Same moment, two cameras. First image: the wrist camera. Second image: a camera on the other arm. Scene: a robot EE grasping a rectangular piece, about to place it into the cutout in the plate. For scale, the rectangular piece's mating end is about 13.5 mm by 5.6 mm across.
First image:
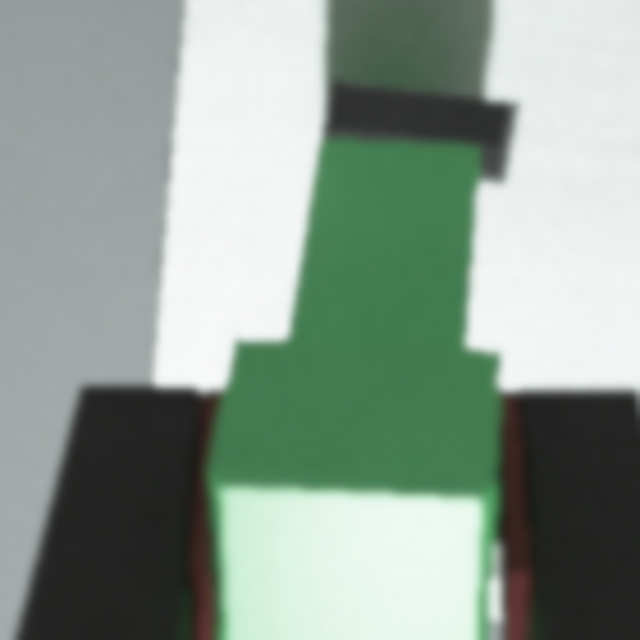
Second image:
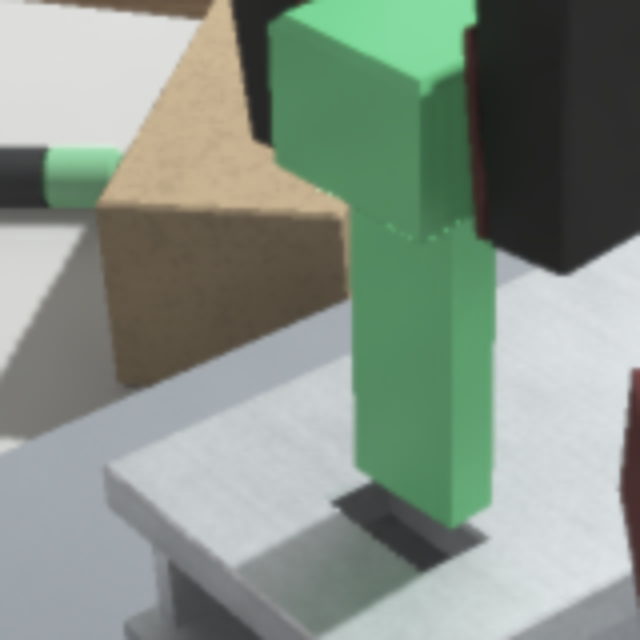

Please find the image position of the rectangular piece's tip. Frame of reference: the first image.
x=398, y=170
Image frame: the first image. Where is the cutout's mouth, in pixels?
x=417, y=133
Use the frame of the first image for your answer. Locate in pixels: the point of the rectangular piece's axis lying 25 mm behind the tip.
x=378, y=352
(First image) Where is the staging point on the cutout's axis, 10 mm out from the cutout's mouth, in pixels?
x=417, y=198
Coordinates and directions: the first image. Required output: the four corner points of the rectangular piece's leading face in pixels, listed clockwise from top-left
x=318, y=138, x=480, y=145, x=478, y=201, x=318, y=194
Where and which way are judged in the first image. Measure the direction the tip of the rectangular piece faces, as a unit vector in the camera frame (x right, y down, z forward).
[0.07, -0.59, 0.80]
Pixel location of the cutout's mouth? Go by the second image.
x=404, y=518
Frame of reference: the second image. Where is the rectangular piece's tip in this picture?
x=422, y=486
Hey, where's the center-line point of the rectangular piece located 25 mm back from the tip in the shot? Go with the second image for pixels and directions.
x=422, y=269
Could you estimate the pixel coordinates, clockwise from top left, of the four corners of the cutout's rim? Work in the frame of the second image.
x=328, y=498, x=387, y=469, x=483, y=538, x=422, y=569
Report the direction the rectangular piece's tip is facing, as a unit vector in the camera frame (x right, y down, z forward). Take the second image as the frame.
[0.03, 0.84, 0.54]
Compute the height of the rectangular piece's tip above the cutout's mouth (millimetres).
4
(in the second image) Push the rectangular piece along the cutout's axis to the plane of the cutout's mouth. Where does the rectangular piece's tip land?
x=424, y=519
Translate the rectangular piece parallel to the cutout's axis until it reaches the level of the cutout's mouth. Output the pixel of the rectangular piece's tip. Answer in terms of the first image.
x=399, y=145
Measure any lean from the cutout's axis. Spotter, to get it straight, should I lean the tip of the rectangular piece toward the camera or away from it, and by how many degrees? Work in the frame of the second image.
Toward the camera, 2°
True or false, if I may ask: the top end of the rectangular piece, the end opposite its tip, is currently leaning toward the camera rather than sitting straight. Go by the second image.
True
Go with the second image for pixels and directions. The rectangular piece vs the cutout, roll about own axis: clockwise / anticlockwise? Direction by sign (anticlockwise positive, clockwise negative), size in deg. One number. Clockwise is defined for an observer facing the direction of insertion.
6
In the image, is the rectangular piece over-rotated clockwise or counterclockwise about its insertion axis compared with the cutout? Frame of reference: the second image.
counterclockwise
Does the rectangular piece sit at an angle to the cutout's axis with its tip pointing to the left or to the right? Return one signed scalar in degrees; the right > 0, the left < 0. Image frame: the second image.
-3
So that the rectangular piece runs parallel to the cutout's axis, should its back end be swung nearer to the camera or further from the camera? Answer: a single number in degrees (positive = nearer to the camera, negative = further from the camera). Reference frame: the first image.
1
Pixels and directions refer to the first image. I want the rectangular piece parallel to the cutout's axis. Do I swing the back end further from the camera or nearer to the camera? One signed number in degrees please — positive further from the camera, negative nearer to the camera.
-1
